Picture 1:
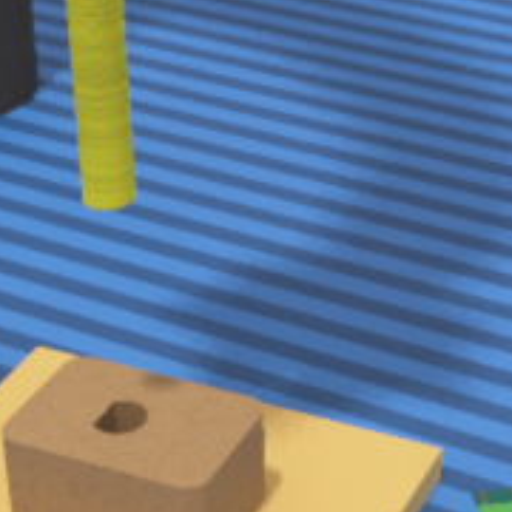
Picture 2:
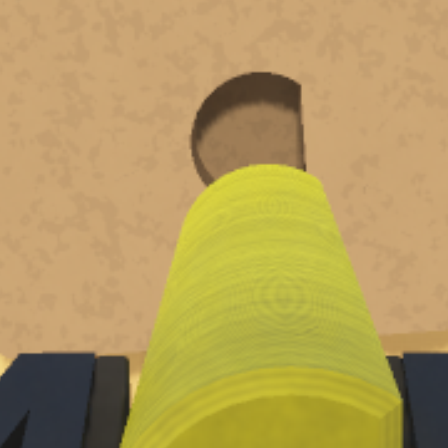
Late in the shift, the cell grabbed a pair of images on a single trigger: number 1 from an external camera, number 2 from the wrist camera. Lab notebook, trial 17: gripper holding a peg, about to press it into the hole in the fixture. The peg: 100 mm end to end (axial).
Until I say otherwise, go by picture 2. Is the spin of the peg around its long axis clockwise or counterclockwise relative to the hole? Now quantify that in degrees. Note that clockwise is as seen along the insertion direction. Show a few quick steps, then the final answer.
Across its leading end, its midline runs from (208, 253) to (327, 253)
Matched to the hole, that would run from (208, 257) to (327, 248)
So it's rolled about 4° clockwise
So: Clockwise, 4°
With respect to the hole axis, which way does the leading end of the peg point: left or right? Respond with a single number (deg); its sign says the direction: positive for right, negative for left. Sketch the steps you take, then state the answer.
Leading end at (268, 253)
50 mm back along its center line: (275, 350)
If it were straight, that would be at (275, 350)
The difference has a component of 0.0 px left
At about 13.94 px/mm, that's 0.0 / 13.94 = 0.0 mm
Its tail end leans asin(0.0 / 50) = 0° that way
So: 0
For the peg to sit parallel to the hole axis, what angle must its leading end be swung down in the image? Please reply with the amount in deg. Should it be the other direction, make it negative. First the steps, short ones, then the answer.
Leading end at (268, 253)
50 mm back along its center line: (275, 350)
If it were straight, that would be at (275, 350)
The difference has a component of 0.0 px down in the image
At about 13.69 px/mm, that's 0.0 / 13.69 = 0.0 mm
Its tail end leans asin(0.0 / 50) = 0° that way
So: 0
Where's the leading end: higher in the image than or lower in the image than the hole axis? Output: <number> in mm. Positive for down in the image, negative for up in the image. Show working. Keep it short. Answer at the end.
Leading end at (268, 253), hole at (260, 142)
Gap along the axis ≈ 83.6 mm
Pushed straight in, it lands at (262, 171)
Its miss has a component of 28.2 px down in the image
Scale that way ≈ 7.07 px/mm
Offset = 28.2 / 7.07 = 4.0 mm
So: 4.0
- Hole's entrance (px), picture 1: (119, 416)
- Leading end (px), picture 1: (109, 199)
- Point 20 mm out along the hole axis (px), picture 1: (115, 369)
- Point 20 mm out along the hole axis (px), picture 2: (261, 155)
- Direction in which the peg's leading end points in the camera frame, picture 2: [0.00, -0.22, 0.98]
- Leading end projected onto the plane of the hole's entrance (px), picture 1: (125, 410)
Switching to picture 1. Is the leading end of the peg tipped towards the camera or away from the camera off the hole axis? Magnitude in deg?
0°
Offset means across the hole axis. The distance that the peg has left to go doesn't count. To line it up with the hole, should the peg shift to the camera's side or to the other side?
the camera's side
